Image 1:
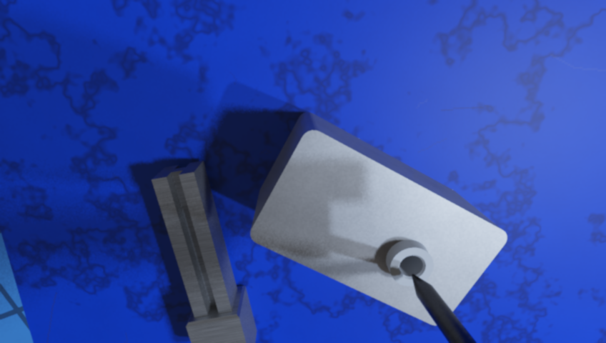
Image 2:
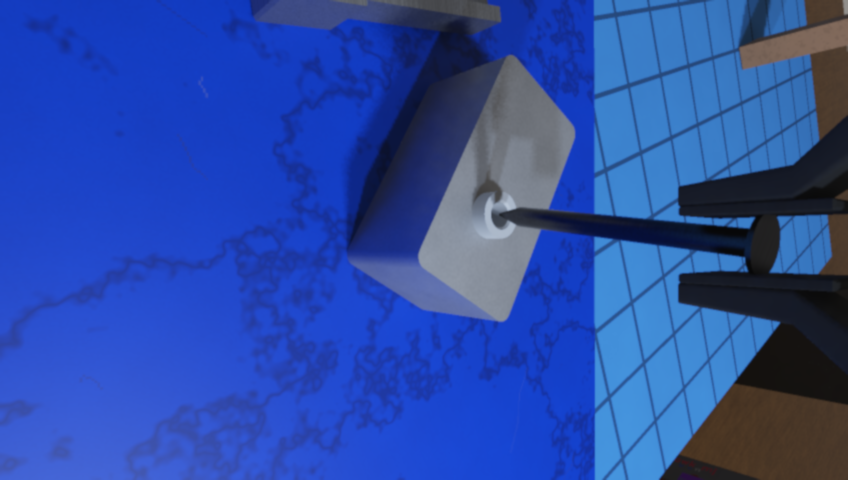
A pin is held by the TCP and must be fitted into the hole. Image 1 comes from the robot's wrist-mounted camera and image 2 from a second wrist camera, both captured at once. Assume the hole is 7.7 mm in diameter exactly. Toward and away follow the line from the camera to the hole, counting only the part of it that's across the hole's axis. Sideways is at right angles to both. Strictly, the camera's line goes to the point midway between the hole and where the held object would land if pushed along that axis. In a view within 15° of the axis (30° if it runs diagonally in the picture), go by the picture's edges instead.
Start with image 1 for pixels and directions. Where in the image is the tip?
(412, 275)

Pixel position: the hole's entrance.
(411, 267)

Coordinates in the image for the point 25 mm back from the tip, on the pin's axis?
(454, 331)

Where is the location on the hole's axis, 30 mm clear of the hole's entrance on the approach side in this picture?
(449, 331)

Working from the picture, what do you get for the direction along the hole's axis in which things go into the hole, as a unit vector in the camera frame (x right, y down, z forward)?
[-0.03, -0.30, 0.95]

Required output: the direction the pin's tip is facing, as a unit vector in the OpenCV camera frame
[-0.16, -0.34, 0.93]

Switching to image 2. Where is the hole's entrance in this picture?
(501, 214)

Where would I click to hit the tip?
(500, 214)

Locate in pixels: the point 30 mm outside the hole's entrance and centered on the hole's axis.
(588, 209)

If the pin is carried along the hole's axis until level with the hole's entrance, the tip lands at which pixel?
(496, 214)

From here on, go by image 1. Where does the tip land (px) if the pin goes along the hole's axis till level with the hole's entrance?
(411, 272)

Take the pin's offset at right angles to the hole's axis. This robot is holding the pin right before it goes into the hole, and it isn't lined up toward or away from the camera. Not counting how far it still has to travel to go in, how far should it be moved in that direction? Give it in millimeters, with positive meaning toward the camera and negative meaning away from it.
+1.8 mm

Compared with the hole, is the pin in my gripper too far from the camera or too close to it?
It's too far from the camera.

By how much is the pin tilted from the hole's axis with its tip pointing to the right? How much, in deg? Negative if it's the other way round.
-5

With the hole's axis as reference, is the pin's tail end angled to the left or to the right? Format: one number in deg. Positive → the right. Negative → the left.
+5

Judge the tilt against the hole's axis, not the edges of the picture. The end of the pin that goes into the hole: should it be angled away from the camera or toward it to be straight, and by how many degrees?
Away from the camera, 6°

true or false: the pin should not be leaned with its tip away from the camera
false

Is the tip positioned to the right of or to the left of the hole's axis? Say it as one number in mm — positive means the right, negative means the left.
-1.0

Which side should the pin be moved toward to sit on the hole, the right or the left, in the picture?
right
